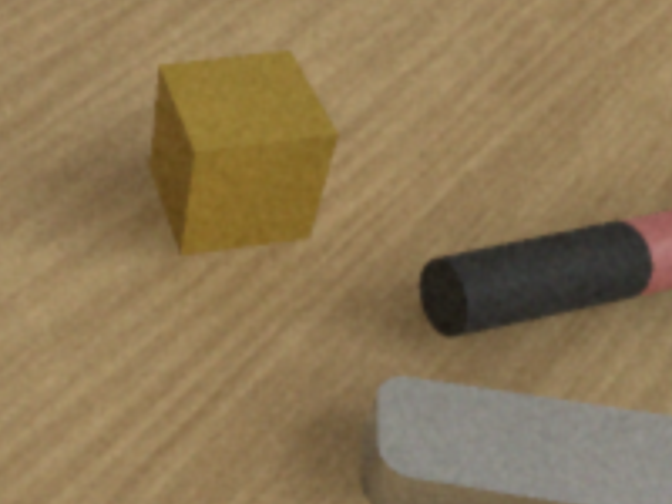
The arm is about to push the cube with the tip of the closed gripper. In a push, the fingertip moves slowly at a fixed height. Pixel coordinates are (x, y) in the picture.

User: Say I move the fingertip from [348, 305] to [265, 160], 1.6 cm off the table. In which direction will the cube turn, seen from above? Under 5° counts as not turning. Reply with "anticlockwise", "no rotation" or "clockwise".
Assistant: anticlockwise

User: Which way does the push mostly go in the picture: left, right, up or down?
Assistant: up
